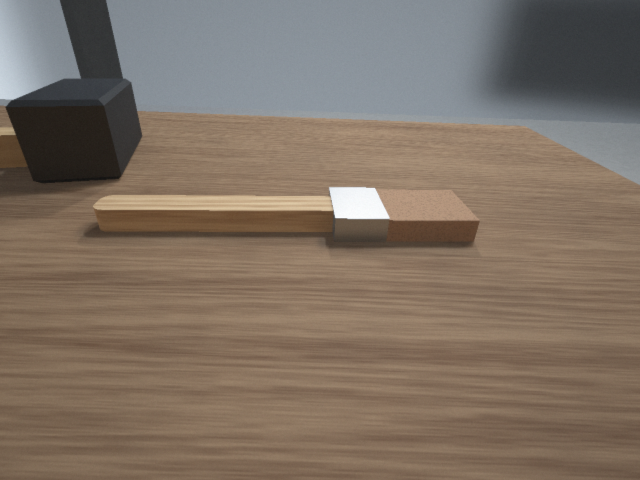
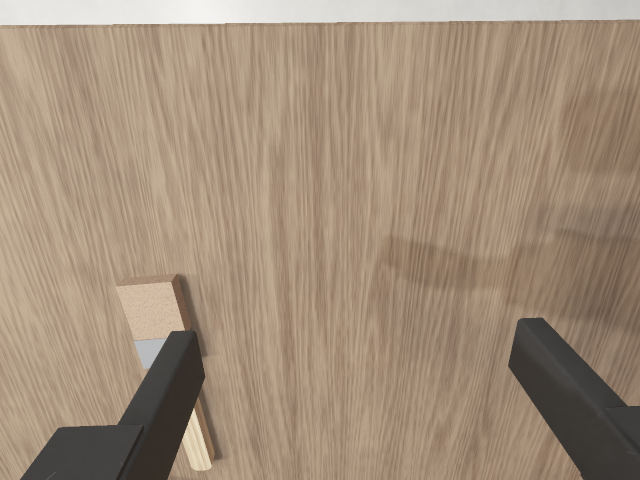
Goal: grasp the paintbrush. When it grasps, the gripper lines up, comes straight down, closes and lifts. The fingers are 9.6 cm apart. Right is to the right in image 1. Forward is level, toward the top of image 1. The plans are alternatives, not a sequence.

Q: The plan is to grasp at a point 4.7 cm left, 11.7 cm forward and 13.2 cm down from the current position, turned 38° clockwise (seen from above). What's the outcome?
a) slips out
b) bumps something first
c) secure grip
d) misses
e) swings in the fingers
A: a

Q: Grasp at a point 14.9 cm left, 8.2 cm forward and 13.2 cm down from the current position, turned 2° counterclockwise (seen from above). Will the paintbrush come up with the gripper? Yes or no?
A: No

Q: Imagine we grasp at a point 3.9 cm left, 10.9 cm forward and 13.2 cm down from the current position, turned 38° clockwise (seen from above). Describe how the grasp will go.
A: It slips out as the fingers close.
